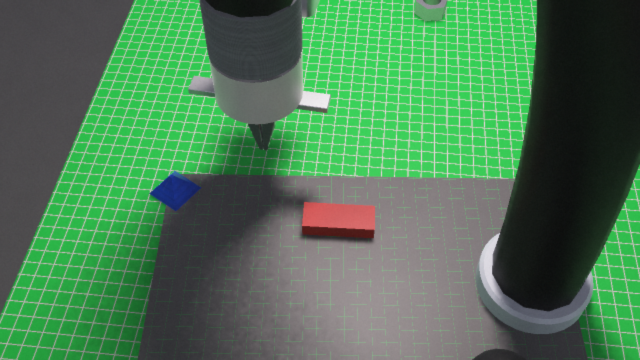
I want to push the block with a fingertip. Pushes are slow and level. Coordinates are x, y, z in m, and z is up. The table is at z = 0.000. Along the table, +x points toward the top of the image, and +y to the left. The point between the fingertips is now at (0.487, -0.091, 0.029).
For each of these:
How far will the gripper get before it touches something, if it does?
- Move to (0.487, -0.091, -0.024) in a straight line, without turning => About 0.030 m
